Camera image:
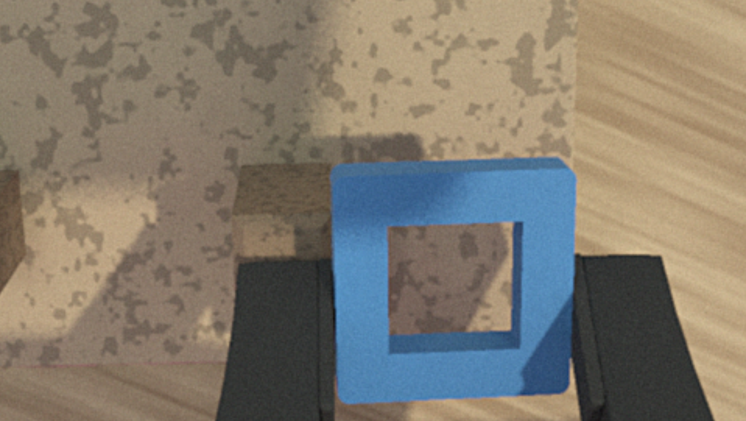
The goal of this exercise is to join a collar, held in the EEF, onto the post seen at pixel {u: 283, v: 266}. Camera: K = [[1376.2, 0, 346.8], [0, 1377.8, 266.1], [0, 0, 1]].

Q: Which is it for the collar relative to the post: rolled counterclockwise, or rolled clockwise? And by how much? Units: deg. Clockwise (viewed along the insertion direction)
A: 0 degrees
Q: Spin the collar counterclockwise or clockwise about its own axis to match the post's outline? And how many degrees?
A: 0 degrees
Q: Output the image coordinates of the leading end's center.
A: [447, 271]
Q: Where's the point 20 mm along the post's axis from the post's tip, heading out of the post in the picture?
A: [277, 347]
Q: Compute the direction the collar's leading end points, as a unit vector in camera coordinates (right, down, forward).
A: [-0.07, -0.31, 0.95]
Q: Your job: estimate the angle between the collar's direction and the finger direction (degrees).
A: 32 degrees
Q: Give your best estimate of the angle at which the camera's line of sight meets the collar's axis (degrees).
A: 20 degrees
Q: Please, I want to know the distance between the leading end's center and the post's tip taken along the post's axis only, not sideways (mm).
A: 2.7 mm
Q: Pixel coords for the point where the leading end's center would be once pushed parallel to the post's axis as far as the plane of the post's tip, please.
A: [444, 262]
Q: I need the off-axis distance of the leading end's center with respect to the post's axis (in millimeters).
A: 14.4 mm
